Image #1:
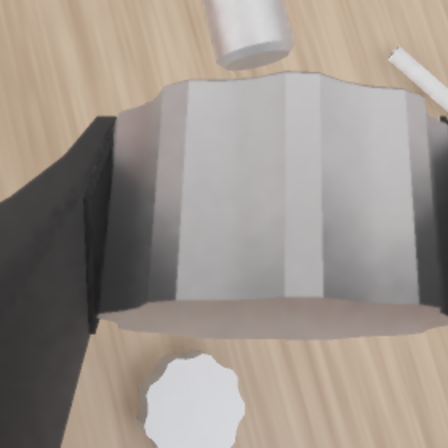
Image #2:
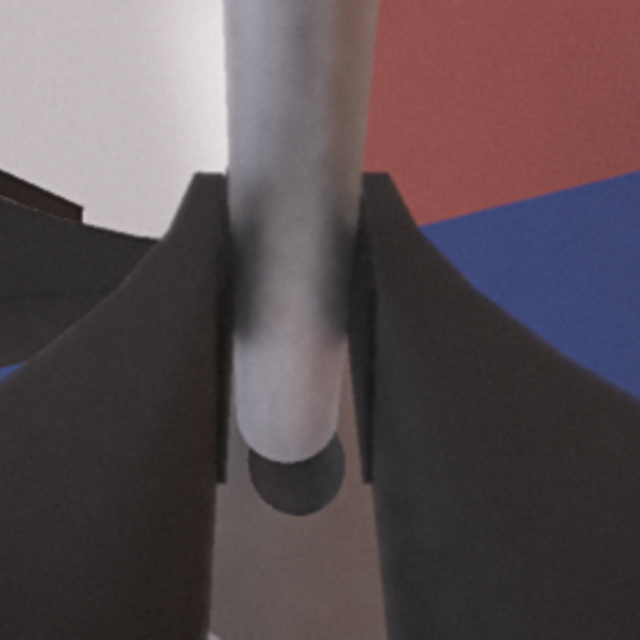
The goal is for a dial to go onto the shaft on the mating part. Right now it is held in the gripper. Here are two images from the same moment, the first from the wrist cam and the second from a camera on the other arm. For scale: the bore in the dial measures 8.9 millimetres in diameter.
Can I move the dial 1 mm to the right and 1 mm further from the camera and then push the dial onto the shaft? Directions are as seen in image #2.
Not yet. That move goes the wrong way. Swing the dial's tail end 10° to the right and 14° nearer to the camera, pivoting on its leading end. Shift the dial 1 mm to the left and 1 mm further from the camera. Then guide it straight on.
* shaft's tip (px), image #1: (257, 60)
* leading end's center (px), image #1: (281, 130)
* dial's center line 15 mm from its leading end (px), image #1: (281, 282)
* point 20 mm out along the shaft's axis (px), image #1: (304, 254)
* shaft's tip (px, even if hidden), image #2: (287, 415)
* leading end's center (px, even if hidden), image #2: (297, 461)
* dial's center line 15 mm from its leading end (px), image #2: (268, 483)
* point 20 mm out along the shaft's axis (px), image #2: (284, 506)
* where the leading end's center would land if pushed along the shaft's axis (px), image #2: (298, 425)
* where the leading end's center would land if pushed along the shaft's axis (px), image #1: (265, 60)

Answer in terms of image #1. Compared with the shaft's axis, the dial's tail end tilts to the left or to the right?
left
